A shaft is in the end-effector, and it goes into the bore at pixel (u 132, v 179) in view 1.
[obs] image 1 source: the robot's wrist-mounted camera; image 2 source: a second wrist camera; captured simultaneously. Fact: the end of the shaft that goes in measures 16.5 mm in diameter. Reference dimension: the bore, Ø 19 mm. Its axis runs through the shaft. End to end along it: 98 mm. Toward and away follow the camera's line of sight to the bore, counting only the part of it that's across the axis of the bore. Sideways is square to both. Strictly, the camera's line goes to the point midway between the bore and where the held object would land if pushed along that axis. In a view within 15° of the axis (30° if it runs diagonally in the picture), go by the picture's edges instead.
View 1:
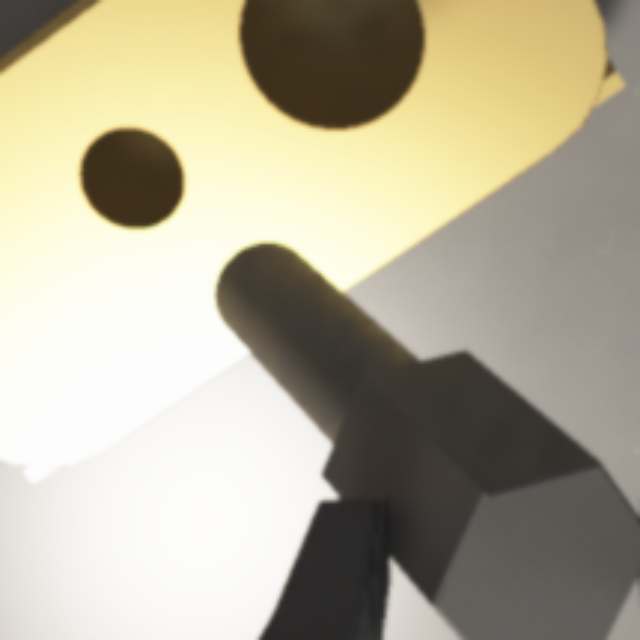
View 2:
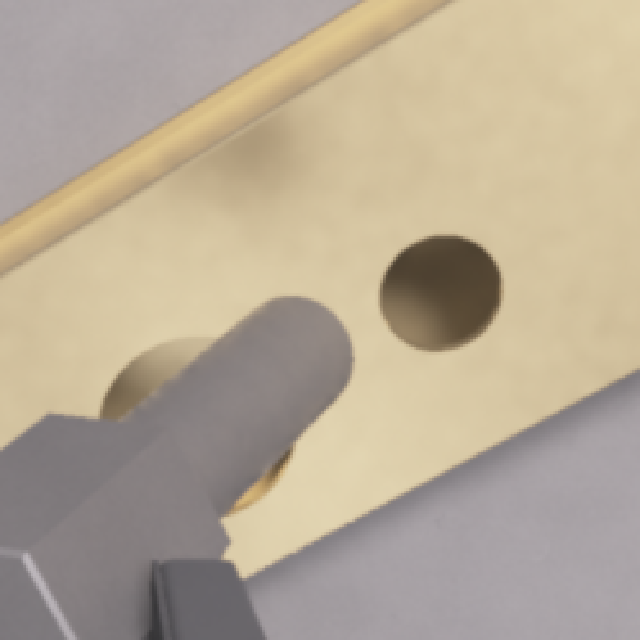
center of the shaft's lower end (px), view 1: (264, 291)
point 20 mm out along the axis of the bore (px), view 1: (117, 212)
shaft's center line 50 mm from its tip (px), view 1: (384, 410)
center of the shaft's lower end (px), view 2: (294, 354)
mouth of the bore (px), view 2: (440, 294)
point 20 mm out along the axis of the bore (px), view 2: (457, 337)
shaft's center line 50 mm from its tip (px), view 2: (155, 483)
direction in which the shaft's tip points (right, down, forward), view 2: [0.44, -0.39, 0.81]
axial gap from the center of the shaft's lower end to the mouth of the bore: 45.4 mm
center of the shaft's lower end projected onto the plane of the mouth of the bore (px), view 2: (278, 254)
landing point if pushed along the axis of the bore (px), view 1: (278, 207)

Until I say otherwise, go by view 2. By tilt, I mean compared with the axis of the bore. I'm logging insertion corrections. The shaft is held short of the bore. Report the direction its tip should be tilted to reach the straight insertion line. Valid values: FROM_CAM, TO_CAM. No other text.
TO_CAM

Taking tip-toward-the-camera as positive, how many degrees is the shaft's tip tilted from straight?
-8 degrees
